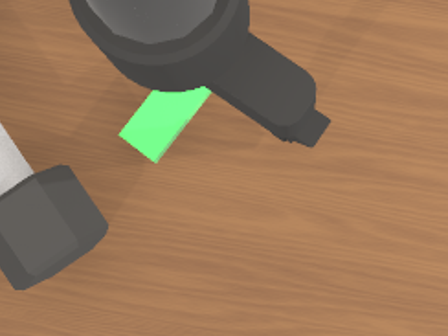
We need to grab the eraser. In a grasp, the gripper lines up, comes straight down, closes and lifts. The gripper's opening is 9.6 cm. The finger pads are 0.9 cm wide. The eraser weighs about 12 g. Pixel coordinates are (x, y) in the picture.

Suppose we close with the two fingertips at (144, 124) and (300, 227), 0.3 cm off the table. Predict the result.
A finger hits the eraser on the way in.
